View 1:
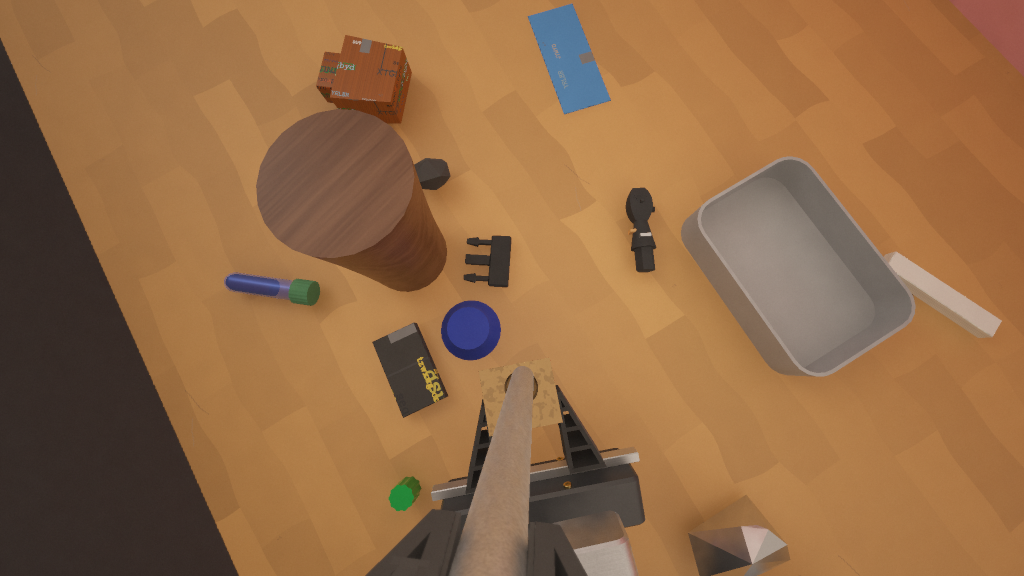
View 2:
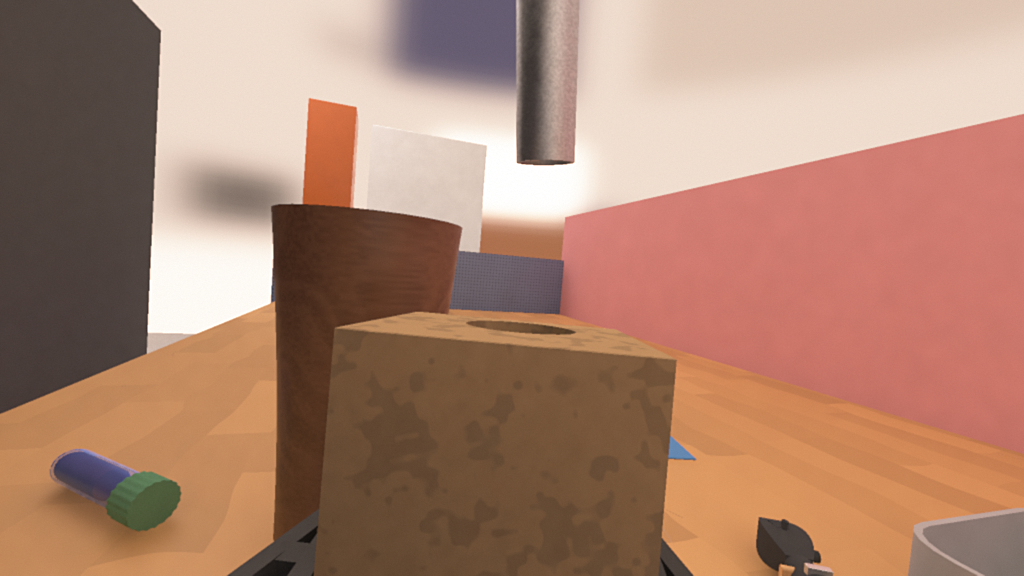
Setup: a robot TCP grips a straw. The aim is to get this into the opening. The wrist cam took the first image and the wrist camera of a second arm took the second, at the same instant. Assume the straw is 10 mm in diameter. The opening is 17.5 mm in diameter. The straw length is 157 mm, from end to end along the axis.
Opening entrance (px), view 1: (521, 387)
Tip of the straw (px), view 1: (522, 377)
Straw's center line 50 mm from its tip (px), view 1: (517, 406)
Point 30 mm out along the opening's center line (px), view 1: (521, 388)
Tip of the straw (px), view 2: (545, 163)
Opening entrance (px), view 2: (520, 326)
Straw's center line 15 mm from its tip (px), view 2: (546, 68)
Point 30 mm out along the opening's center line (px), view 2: (536, 139)
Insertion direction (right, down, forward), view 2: [-0.08, 1.00, 0.00]
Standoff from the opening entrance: 27.9 mm
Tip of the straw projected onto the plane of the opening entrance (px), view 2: (531, 325)
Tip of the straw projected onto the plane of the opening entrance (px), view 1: (522, 377)
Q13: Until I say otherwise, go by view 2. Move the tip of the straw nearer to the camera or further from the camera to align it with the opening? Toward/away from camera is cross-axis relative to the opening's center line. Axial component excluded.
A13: Nearer
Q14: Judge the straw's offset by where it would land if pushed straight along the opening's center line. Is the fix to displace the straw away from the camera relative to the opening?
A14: No
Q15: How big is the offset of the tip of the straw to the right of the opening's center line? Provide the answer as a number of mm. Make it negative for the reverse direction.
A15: 1.7
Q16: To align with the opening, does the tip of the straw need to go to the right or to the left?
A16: Left
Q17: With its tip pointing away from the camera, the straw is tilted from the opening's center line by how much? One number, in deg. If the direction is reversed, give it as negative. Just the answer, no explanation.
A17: 11
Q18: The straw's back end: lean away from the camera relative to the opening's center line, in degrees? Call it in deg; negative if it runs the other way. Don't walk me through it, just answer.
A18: -11
